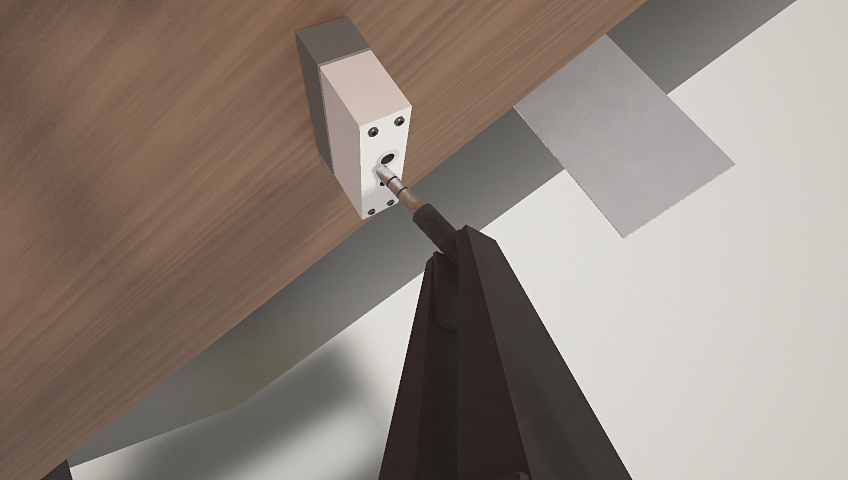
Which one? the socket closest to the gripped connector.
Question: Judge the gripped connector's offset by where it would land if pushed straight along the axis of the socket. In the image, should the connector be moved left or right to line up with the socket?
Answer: Right
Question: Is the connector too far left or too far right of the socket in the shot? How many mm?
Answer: Left, 5.4 mm
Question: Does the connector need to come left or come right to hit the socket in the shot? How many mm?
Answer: Right, 5.4 mm
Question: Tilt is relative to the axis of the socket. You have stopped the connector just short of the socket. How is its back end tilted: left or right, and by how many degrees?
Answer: Right, 9°
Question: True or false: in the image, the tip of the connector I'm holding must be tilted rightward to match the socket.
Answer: True
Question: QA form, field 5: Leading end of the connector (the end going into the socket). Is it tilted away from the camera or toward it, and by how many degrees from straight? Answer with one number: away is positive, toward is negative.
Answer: 7°
